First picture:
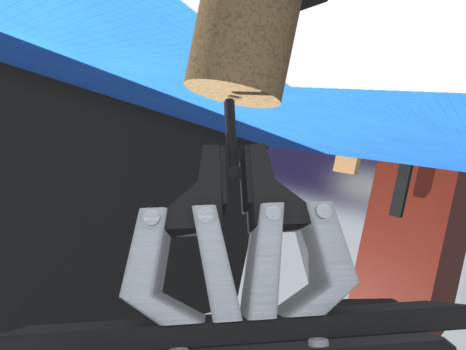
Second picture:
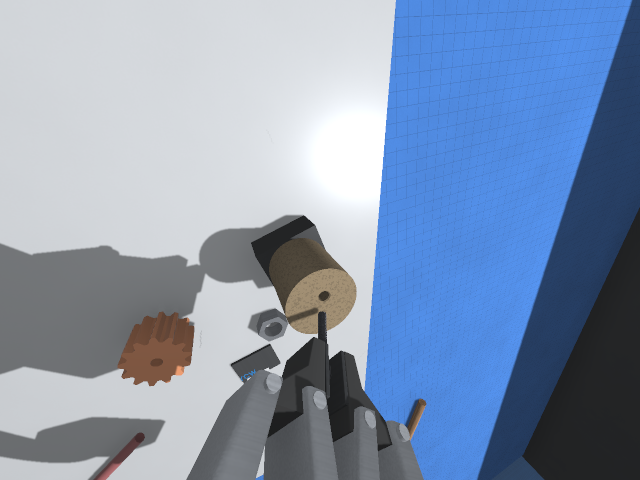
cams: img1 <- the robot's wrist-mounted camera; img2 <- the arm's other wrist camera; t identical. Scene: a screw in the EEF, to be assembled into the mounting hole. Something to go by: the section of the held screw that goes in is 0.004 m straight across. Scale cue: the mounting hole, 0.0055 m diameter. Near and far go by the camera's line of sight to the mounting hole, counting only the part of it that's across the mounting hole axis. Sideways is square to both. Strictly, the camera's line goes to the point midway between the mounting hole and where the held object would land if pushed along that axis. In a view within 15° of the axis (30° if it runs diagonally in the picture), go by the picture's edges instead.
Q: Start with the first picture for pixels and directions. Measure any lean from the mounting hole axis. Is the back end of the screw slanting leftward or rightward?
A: It slants rightward.
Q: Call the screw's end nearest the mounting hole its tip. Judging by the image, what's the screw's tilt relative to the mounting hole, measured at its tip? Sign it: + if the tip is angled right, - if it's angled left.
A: -13.1°
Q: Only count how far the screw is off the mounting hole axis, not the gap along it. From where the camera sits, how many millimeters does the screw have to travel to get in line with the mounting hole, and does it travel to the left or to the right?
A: 2 mm, to the right
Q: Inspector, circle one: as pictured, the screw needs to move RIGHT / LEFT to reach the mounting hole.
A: Right
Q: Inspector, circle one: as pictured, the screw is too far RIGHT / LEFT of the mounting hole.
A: Left
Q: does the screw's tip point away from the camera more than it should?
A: yes
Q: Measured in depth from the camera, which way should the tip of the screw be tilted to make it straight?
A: Toward the camera
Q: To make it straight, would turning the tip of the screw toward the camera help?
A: Yes
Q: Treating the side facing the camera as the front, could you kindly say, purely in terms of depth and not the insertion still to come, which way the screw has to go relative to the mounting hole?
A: Toward the back
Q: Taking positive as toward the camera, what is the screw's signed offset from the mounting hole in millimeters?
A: +7 mm
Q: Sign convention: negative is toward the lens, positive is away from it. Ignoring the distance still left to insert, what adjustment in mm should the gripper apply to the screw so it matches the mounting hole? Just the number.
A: 7
